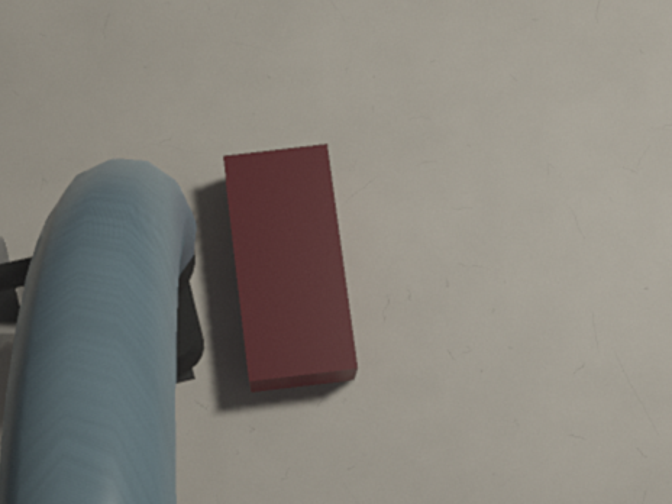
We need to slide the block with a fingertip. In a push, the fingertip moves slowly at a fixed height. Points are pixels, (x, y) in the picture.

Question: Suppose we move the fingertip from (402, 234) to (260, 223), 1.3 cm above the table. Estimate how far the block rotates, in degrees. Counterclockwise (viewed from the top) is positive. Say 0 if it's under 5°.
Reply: 36
